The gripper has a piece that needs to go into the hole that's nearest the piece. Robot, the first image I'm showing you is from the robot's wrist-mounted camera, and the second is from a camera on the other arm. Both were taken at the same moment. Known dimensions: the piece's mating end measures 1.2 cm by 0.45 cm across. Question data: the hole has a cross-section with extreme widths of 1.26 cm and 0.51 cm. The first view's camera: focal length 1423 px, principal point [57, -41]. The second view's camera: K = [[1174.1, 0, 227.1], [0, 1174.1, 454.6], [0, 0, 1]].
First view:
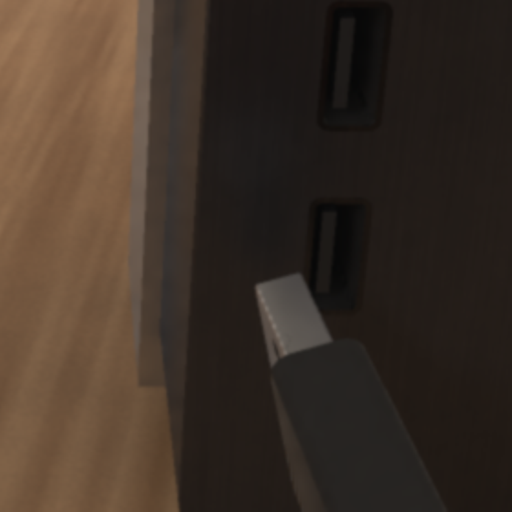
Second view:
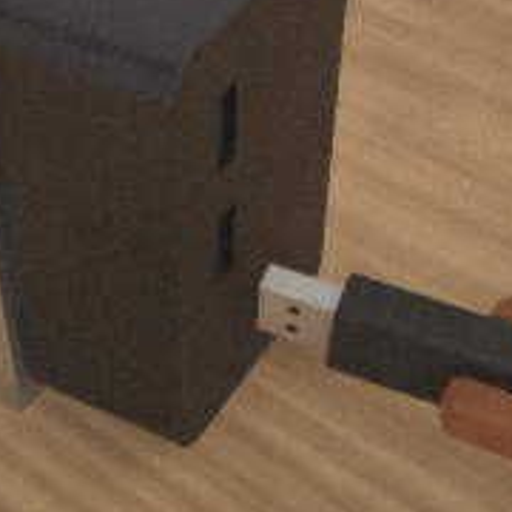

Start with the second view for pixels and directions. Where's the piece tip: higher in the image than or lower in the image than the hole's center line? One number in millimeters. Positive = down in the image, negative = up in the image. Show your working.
Leading end at [262, 295], hole at [225, 244]
Gap along the axis ≈ 10.1 mm
Pushed straight in, it lands at [205, 274]
Its miss has a component of 35.2 px down in the image
Scale that way ≈ 6.48 px/mm
Offset = 35.2 / 6.48 = 5.4 mm
Final answer: 5.4

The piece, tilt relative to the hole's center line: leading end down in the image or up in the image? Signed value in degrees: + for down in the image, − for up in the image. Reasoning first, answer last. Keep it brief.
Leading end at [262, 295]
30 mm back along its center line: [451, 358]
If it were straight, that would be at [445, 365]
The difference has a component of 8.1 px up in the image
At about 6.88 px/mm, that's 8.1 / 6.88 = 1.2 mm
Its rear end leans asin(1.2 / 30) = 2° that way, so its leading end points down in the image
Final answer: 2

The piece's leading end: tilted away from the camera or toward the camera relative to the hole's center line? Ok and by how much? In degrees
toward, 10 degrees

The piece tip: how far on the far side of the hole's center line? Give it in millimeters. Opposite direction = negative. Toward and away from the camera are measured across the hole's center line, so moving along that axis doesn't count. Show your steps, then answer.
The second view: leading end at [262, 295], hole at [225, 244]
The first view: leading end at [286, 324], hole at [336, 257]
Let g be the gap along the axis, d the offset away from the second view's camera, and s the offset downward in the second view
s ≈ 5.4 mm
In the second view it looks 8.0 mm out along the axis: 0.93 g + 0.37 d - 0.01 s = 8.0
In the first view it looks 4.7 mm out along the axis: 0.56 g + 0.75 d + 0.35 s = 4.7
Solving: g = 10.2 mm, d = -3.9 mm
Final answer: -3.9

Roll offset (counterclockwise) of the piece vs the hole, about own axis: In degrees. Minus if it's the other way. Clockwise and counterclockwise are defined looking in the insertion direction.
14

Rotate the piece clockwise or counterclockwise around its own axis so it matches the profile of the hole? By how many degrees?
clockwise, 14 degrees

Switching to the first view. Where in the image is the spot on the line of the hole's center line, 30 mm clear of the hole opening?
[401, 455]

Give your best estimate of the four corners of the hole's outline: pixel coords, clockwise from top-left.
[316, 202], [366, 203], [355, 309], [306, 309]

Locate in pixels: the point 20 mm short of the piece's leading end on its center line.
[356, 484]

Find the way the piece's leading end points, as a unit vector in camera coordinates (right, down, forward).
[-0.15, -0.44, 0.89]

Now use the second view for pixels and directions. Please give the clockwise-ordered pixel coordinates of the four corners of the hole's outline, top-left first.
[233, 203], [232, 265], [217, 283], [217, 221]

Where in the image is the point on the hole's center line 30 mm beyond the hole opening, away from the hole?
[400, 309]

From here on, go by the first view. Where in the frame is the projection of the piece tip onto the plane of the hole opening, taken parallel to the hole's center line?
[271, 266]

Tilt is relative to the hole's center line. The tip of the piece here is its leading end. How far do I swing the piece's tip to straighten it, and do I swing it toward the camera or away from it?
8°, away from the camera
